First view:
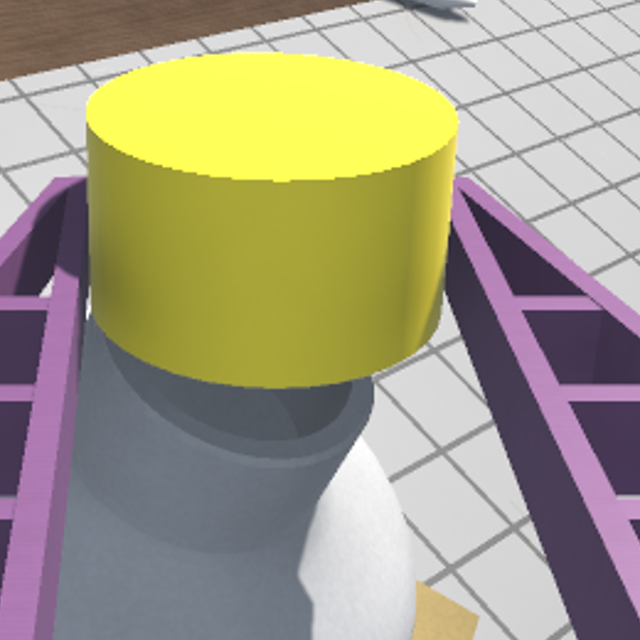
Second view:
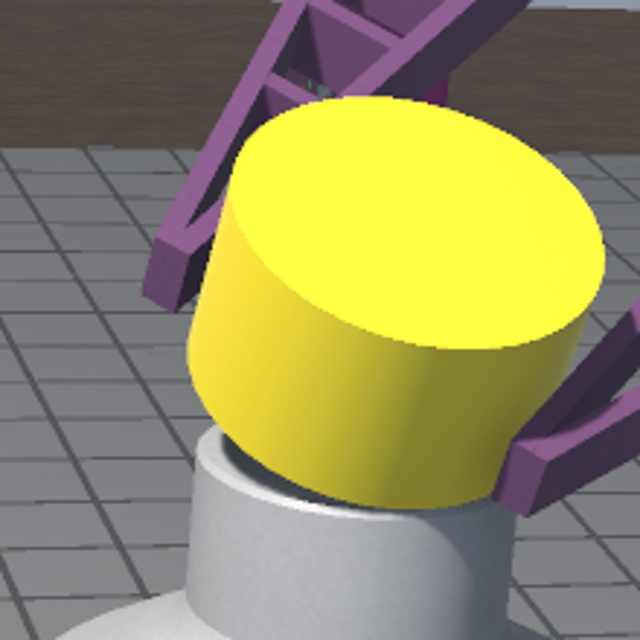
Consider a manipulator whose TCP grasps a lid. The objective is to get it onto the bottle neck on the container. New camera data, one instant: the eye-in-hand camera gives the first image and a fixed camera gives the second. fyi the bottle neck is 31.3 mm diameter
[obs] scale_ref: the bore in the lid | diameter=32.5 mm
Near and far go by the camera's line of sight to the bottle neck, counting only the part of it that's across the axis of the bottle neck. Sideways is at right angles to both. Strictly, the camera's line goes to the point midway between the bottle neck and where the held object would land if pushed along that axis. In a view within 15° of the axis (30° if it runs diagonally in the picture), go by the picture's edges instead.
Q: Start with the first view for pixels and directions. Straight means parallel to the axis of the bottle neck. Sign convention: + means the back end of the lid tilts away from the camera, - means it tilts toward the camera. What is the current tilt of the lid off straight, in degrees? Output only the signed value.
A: +10

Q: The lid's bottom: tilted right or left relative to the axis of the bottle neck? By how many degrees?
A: Right, 22°

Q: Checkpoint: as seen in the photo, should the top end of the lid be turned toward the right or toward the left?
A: right
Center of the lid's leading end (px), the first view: (264,299)
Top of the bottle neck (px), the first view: (238,342)
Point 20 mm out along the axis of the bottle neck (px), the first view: (309,205)
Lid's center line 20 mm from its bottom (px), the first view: (270,113)
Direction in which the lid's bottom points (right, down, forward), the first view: [0.00, 0.92, 0.40]
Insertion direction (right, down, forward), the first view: [-0.31, 0.72, 0.62]
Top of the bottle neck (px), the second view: (359,454)
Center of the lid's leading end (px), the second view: (368,379)
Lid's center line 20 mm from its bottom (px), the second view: (417,221)
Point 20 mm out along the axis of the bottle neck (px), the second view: (377,254)
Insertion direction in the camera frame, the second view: [-0.08, 0.96, 0.27]
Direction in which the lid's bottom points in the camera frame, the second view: [-0.23, 0.76, 0.61]
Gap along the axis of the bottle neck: 7.3 mm
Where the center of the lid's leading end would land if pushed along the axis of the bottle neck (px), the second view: (361,452)
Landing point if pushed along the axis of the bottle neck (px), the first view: (239,347)

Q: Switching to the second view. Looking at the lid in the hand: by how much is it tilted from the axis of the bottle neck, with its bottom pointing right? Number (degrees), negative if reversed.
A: -9

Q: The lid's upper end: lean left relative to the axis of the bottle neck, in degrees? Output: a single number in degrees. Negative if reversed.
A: -9
